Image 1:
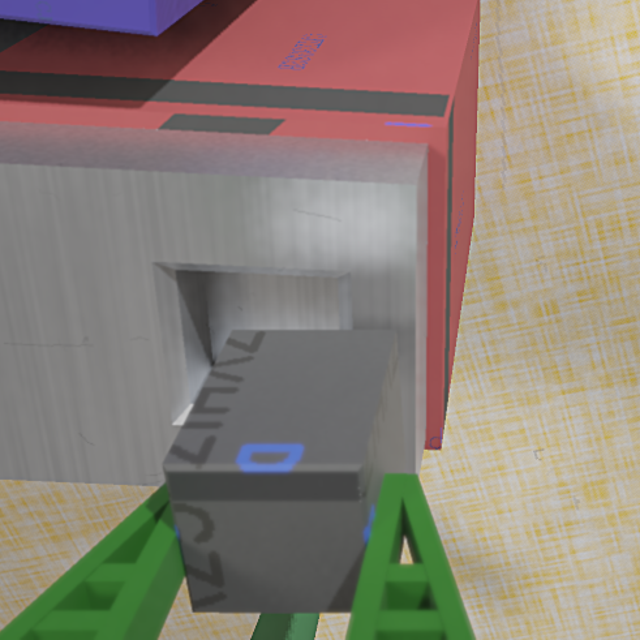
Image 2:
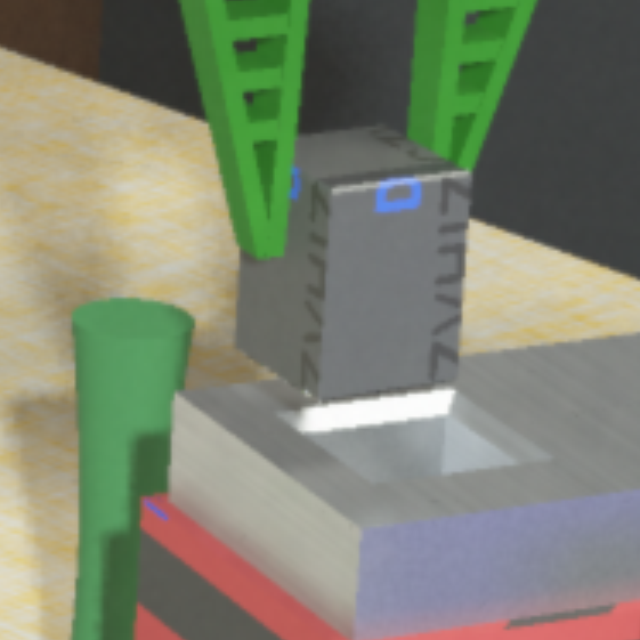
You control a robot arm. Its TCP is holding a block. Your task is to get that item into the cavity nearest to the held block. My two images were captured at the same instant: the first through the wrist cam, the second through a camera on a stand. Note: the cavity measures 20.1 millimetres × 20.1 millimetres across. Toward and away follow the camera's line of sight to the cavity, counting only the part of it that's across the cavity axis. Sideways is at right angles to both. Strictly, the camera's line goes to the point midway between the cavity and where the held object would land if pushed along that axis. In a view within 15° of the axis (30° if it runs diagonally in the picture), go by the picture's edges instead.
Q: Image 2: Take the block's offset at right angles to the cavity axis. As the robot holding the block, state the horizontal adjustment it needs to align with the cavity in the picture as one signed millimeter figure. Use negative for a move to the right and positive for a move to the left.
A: -8.5 mm

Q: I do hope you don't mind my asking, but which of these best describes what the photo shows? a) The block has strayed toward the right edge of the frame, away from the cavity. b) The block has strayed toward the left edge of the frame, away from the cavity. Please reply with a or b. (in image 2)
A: b

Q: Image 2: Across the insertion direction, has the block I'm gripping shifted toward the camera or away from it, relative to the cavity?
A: It has shifted toward the camera.

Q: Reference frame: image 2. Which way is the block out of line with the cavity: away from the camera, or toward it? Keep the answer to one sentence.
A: It is out of line toward the camera.

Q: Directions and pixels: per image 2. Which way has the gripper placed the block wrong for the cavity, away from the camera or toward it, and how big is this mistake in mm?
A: Toward the camera, 5.4 mm.

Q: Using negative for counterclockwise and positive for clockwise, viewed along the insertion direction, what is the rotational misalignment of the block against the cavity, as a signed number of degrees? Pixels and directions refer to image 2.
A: -3°

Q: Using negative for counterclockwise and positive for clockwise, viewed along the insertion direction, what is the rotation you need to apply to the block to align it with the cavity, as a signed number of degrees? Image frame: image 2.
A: +3°

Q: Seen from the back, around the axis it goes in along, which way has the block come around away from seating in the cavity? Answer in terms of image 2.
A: Counterclockwise
